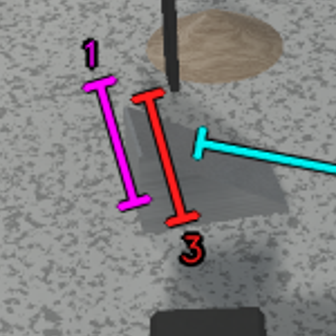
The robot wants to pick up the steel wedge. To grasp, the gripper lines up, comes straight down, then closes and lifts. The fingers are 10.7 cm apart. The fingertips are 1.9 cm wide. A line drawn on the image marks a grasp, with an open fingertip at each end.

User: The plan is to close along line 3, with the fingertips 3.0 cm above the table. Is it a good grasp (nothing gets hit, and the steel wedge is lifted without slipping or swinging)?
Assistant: Yes
